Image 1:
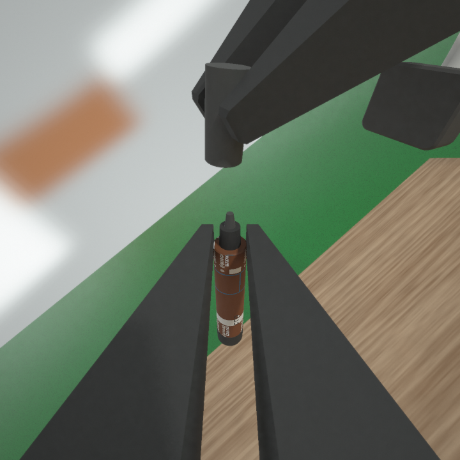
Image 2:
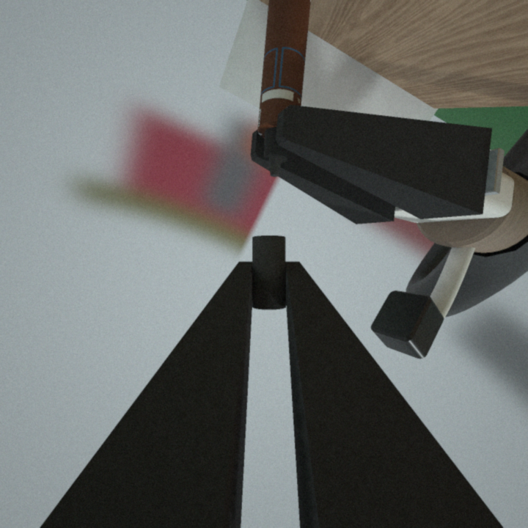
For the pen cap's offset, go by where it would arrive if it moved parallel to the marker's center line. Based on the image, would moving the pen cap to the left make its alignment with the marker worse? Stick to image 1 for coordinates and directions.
Yes
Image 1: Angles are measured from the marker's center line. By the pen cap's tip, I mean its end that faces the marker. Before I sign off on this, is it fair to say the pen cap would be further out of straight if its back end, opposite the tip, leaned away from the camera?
No
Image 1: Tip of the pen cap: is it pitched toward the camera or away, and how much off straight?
Away, 4°
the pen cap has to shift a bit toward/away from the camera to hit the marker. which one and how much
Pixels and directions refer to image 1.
away, 1.7 mm
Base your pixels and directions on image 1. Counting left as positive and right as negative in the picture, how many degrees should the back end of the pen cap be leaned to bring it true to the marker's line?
4°
